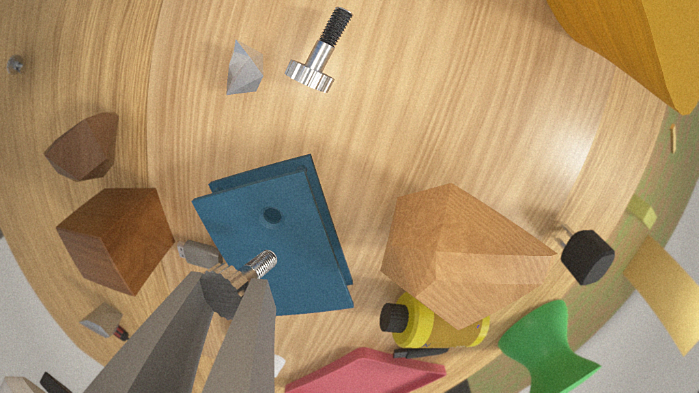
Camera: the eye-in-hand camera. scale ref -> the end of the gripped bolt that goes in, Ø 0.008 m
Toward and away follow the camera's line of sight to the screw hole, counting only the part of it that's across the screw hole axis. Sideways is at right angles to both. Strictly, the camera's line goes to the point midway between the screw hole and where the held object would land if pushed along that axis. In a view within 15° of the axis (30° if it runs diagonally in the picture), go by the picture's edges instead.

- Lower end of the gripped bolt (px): (269, 257)
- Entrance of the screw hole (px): (271, 218)
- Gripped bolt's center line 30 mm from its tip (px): (225, 292)
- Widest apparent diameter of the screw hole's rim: 19 px
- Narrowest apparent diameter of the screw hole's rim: 15 px
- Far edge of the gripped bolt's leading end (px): (266, 264)
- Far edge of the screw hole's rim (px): (268, 225)
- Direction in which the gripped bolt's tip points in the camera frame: [0.25, -0.17, 0.95]
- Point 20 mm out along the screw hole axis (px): (258, 247)
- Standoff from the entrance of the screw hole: 12.3 mm
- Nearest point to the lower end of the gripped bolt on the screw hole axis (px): (264, 235)
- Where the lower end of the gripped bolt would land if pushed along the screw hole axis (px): (276, 240)
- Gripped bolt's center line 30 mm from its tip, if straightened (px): (250, 315)
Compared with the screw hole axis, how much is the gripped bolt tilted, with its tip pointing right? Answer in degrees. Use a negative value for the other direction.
20
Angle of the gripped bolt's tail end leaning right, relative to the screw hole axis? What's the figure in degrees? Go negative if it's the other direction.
-20
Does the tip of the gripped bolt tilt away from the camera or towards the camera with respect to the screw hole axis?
Away
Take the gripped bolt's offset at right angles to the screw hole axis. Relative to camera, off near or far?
Far
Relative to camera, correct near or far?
Near
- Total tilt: 22°
